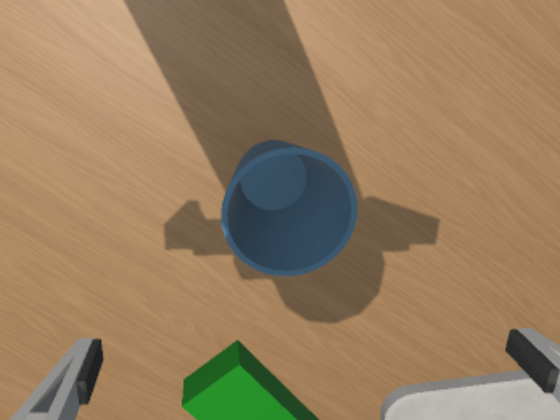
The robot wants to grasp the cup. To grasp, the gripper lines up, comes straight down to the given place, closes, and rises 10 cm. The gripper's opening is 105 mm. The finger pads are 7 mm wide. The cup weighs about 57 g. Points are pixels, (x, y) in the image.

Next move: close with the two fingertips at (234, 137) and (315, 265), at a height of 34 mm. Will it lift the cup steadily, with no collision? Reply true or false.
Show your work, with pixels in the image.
Way in: clear.
The fingers overlap it by 45 mm from their tips.
Width at the pads: 71 mm
Once gripped, the pads press on it head-on.
Weight: about 57 g
Center of mass: (279, 192), 6 mm horizontally from the middle of where it's gripped
The pads can hold that.
Answer: true
